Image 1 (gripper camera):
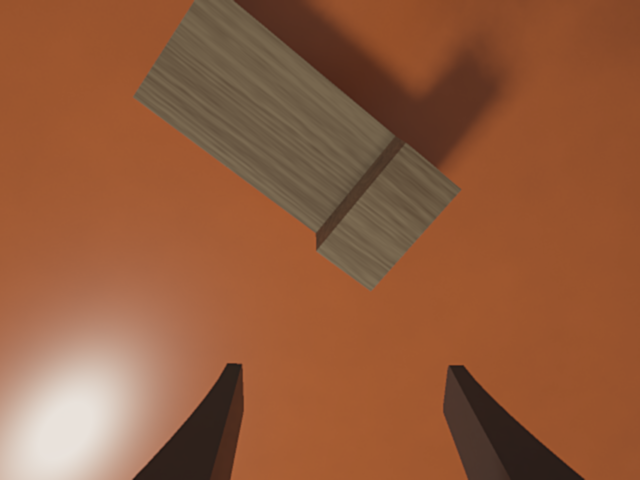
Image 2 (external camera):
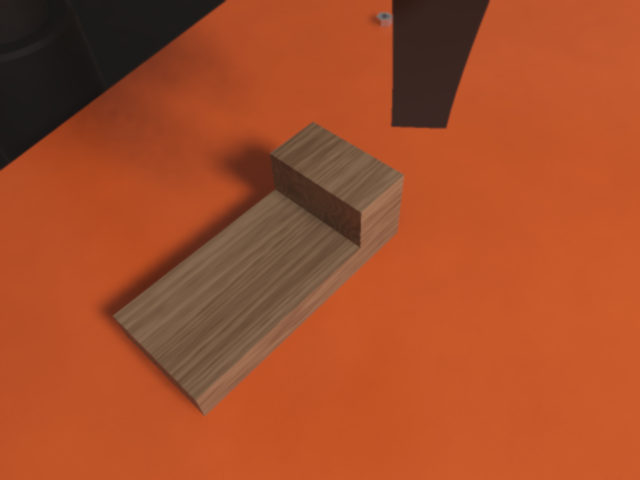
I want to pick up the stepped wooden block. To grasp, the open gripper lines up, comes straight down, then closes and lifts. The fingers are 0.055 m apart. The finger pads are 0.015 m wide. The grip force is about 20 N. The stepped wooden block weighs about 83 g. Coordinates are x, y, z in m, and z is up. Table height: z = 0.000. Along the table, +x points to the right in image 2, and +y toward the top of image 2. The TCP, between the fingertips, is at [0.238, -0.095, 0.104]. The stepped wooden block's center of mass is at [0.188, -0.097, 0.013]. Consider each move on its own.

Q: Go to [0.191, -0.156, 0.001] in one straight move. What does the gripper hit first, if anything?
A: The stepped wooden block

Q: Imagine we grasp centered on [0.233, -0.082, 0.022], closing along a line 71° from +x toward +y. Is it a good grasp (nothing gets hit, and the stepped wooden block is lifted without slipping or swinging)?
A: Yes.

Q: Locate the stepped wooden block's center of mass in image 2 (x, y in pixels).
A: [284, 248]
